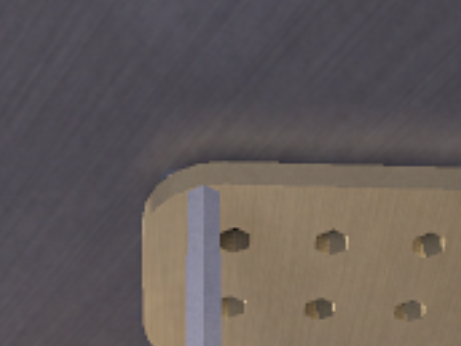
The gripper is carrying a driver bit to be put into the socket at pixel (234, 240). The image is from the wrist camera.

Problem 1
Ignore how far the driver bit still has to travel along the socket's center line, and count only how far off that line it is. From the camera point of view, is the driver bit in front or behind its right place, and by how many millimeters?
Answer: In front, 18.3 mm

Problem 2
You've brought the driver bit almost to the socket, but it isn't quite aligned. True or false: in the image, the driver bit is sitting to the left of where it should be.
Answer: True
